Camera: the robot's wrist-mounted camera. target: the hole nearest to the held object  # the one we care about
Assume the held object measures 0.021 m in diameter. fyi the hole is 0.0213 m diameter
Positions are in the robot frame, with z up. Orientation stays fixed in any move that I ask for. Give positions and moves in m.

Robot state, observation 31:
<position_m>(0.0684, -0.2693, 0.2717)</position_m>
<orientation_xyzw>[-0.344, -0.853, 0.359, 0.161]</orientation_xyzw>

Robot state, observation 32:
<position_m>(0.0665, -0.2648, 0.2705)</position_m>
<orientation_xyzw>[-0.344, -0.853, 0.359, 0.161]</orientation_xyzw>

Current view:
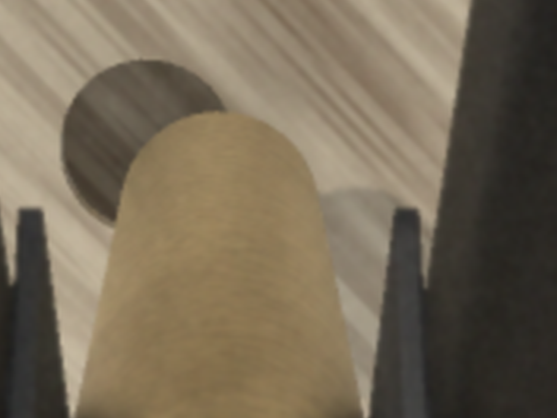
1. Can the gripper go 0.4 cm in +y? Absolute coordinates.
(0.0665, -0.2608, 0.2705)
